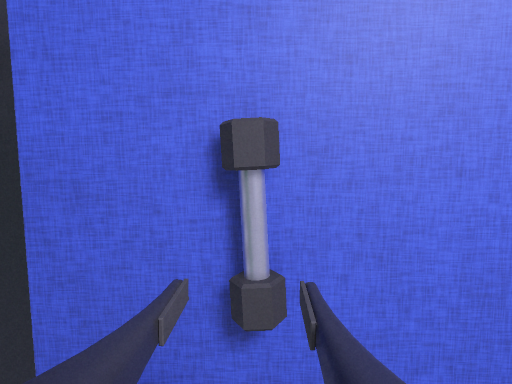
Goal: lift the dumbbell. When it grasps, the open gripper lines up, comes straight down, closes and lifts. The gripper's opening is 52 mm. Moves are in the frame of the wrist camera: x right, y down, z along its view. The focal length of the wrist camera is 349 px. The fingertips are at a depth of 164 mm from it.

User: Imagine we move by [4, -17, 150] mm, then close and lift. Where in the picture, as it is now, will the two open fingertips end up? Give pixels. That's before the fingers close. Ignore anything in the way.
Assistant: [225, 223] and [283, 224]

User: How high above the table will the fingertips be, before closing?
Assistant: 31 mm

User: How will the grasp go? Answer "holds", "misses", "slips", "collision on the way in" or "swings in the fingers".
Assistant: slips
